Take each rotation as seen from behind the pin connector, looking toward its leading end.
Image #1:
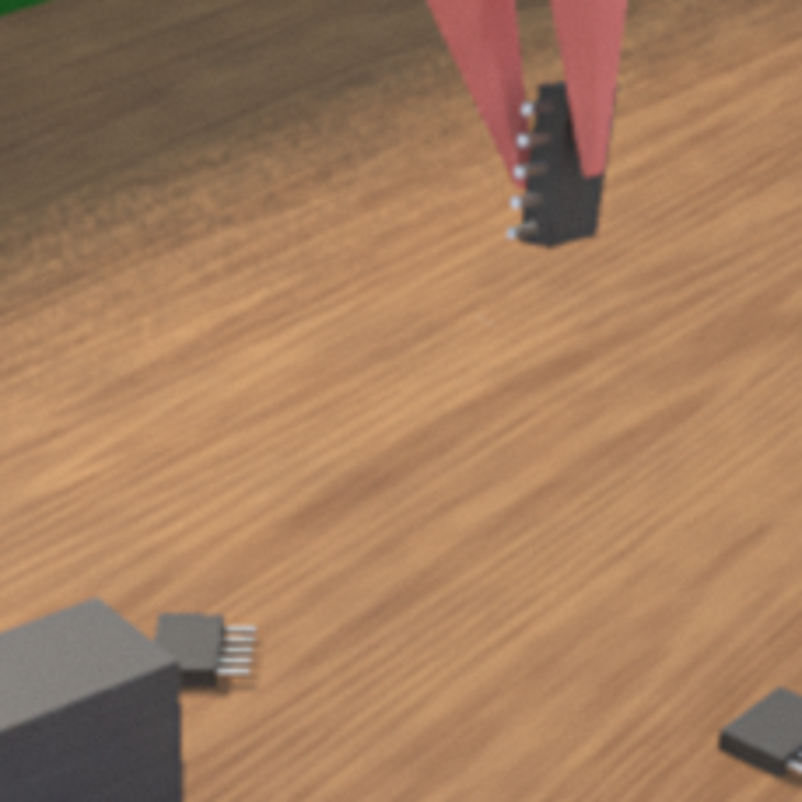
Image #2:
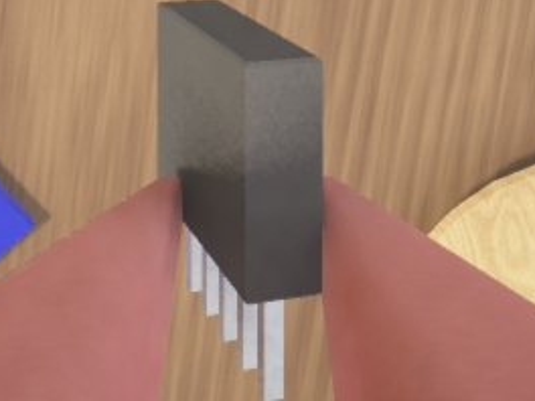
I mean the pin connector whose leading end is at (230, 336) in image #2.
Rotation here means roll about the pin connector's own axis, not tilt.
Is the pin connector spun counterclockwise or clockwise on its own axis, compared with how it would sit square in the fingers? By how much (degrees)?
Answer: 18 degrees counterclockwise
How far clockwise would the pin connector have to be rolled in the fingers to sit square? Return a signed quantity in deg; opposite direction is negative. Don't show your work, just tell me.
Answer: 18
